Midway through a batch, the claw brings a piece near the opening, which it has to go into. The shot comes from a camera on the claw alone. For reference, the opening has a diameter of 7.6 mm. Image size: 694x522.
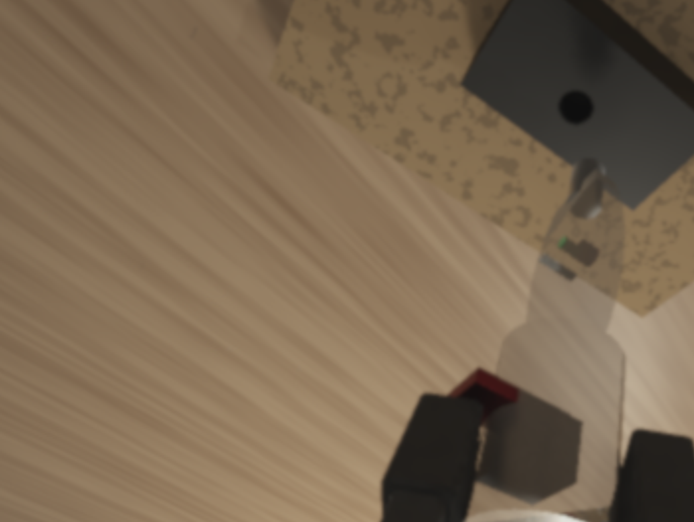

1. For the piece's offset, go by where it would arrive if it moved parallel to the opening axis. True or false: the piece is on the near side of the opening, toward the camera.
False

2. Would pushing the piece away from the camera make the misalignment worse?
Yes

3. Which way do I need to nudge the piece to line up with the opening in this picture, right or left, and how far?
Left, 5 mm
